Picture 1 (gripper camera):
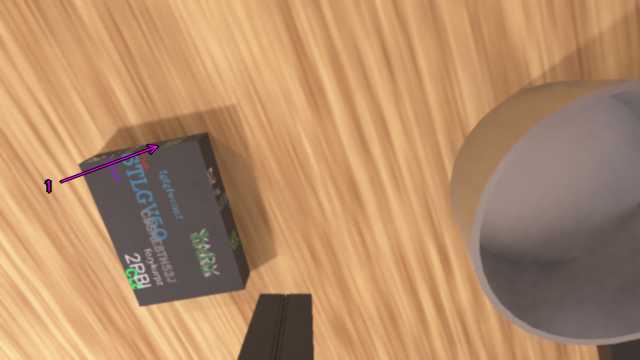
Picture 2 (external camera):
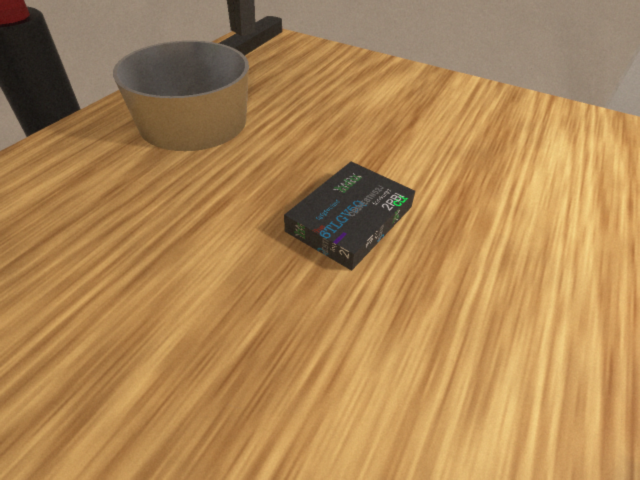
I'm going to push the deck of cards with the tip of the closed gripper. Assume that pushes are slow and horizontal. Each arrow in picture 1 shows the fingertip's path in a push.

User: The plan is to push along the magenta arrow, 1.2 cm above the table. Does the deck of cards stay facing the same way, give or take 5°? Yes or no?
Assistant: No
